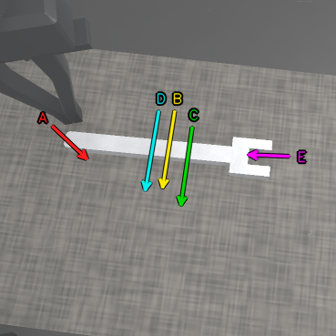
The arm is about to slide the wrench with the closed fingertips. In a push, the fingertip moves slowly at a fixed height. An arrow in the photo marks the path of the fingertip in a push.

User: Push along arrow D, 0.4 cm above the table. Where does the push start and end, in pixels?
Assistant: From (158, 111) to (145, 189)

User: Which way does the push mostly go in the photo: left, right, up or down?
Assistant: down

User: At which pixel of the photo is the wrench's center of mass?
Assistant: (177, 151)

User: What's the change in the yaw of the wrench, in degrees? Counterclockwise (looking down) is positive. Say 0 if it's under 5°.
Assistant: 34
